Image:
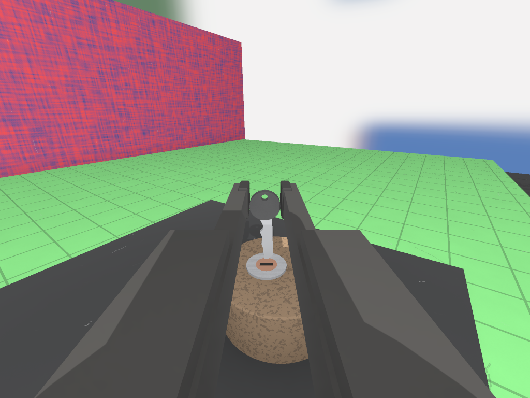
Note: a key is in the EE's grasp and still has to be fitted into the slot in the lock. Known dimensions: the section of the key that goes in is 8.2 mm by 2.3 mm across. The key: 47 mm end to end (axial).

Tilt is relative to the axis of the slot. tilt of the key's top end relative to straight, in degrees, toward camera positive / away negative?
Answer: +2°
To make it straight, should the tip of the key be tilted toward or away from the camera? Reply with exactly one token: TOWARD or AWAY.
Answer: TOWARD
